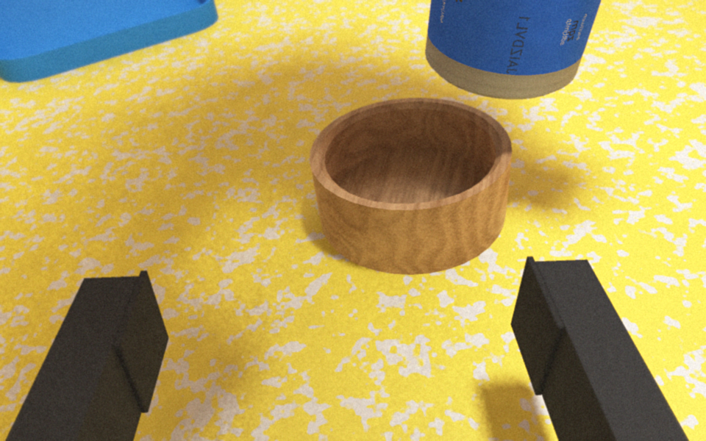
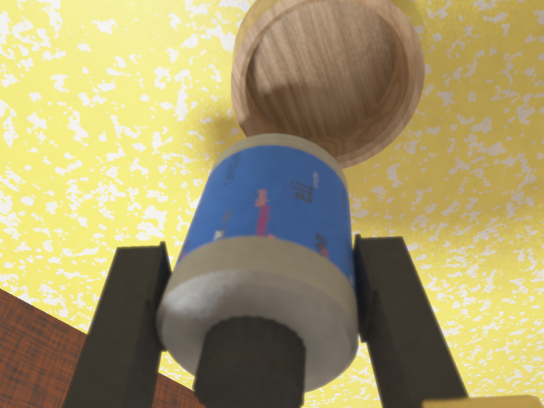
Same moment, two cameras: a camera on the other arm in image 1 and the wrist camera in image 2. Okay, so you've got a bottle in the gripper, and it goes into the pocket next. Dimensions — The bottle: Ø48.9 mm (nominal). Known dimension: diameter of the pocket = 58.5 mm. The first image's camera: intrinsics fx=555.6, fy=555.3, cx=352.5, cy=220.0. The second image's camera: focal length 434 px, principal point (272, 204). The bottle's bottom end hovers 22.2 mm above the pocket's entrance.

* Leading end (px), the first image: (498, 62)
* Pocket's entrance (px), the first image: (408, 146)
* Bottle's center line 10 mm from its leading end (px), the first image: (505, 33)
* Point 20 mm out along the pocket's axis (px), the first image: (406, 93)
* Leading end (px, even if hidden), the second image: (277, 192)
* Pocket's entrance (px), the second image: (327, 91)
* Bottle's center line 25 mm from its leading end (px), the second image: (270, 240)
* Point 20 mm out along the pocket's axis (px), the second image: (336, 116)
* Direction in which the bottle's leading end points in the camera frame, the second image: [0.10, -0.61, 0.79]
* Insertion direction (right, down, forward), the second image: [-0.04, -0.61, 0.79]
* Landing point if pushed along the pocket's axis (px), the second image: (274, 159)
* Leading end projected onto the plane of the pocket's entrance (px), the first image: (494, 121)

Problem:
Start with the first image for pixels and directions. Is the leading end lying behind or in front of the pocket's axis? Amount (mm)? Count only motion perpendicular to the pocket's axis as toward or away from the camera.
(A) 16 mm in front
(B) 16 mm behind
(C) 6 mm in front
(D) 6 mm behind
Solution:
B

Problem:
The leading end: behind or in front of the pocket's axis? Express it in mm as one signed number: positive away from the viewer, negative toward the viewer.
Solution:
16

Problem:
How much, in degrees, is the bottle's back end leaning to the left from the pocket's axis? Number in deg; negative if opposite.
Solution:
-7

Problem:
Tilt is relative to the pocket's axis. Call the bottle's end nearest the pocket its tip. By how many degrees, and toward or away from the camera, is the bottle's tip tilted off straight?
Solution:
3 degrees, away from the camera.

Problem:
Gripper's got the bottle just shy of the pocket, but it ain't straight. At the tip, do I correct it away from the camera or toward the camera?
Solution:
Toward

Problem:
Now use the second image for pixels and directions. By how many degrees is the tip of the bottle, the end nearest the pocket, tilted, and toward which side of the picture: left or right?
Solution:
8° to the right
